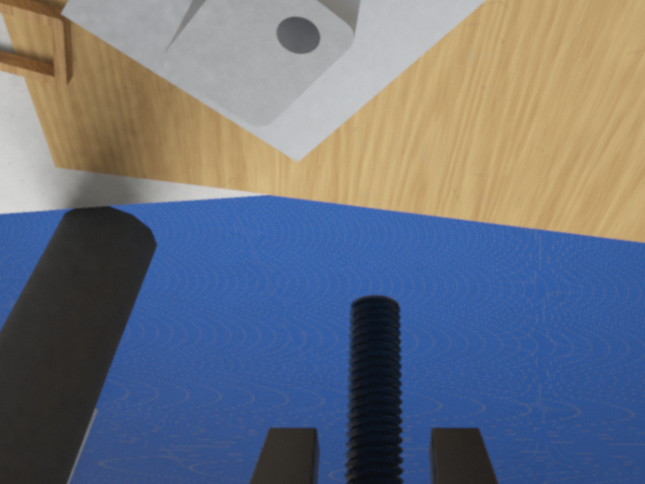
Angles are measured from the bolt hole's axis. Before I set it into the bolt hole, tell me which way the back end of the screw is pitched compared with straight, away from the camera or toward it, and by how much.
Away from the camera by 5°
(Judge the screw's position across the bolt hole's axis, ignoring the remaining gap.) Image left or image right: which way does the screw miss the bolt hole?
Image right
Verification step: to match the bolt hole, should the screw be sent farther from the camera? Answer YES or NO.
NO
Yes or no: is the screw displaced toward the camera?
No
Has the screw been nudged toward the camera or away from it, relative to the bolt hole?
Away from it
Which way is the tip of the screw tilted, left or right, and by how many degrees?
Left, 5 degrees
